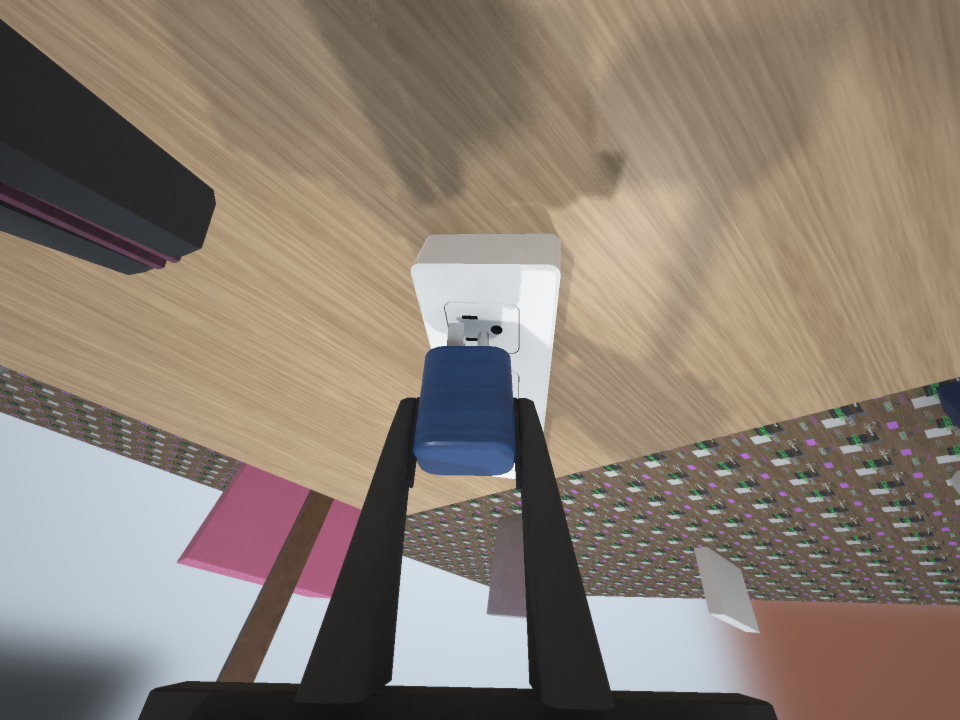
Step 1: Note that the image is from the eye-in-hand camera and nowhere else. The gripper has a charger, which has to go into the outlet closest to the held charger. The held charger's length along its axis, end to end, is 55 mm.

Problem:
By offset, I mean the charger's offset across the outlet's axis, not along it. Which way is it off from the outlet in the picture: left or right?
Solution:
Left
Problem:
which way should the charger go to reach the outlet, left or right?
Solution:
right
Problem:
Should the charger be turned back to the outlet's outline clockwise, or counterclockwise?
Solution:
counterclockwise
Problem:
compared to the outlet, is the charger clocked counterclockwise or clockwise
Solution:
clockwise
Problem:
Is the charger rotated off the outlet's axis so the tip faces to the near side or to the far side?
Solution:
Near side
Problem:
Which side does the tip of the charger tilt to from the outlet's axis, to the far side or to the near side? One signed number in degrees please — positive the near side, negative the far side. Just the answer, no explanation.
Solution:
3
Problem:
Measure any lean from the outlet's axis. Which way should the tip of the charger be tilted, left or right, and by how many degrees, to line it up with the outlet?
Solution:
Right, 9 degrees
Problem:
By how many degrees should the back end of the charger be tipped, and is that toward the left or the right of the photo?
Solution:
9°, toward the left.
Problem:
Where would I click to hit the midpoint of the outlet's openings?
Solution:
[483, 329]
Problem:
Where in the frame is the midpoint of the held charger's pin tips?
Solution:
[469, 334]
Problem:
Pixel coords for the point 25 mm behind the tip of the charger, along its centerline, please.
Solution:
[467, 383]
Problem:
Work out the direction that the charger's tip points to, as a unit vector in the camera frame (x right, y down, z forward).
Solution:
[0.01, -0.80, 0.60]
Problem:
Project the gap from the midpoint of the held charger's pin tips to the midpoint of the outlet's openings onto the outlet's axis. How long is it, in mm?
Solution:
4 mm
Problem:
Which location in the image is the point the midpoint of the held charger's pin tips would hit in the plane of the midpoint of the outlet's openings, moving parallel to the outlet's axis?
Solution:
[471, 327]
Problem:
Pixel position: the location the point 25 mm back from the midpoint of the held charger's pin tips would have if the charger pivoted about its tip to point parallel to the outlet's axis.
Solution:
[457, 379]
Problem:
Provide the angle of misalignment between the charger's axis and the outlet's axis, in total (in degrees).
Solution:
10
